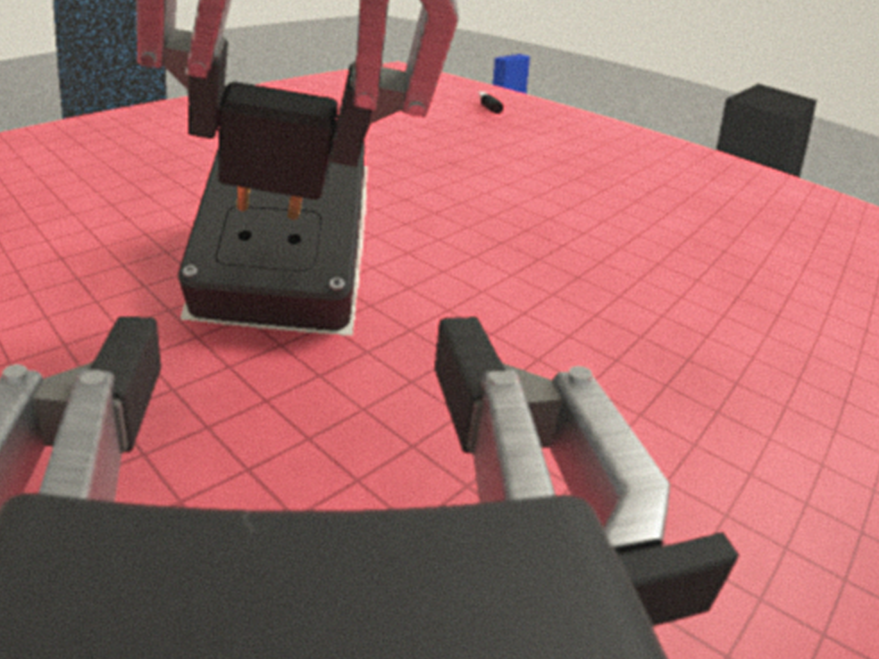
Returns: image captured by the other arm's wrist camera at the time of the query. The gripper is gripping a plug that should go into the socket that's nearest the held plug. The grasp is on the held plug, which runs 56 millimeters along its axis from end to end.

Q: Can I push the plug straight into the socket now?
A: No. Swing the plug's back end 8° to the left and 5° away from the viewer, pivoting on its tip. Move the plug 1.9 mm toward the viewer. Then push it straight in.

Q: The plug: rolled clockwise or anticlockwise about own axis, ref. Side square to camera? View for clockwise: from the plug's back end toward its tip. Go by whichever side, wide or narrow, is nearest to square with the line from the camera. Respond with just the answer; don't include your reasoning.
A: Clockwise

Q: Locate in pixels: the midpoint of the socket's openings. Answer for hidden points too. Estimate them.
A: (269, 237)

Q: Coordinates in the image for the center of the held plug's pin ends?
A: (267, 211)

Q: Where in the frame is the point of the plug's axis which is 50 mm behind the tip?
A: (278, 112)

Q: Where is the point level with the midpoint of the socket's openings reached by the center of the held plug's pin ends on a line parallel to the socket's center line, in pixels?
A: (270, 233)
